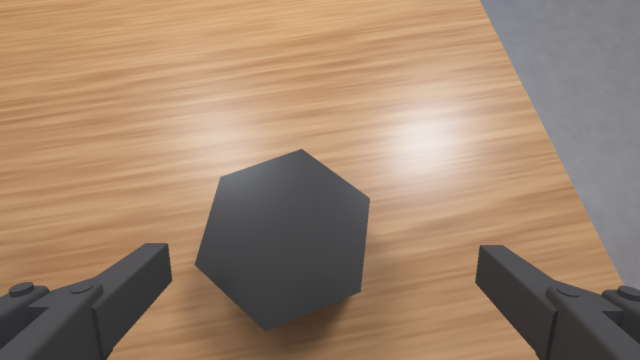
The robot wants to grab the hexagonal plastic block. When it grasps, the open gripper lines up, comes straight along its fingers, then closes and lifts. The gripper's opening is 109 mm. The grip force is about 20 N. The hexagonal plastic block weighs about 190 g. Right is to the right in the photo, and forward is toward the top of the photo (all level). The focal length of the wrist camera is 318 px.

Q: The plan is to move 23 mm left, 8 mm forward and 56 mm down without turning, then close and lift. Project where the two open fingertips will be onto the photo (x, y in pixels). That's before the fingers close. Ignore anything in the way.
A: [176, 261] and [382, 262]

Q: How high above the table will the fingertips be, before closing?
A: 19 mm

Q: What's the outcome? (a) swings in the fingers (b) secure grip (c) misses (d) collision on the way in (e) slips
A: b
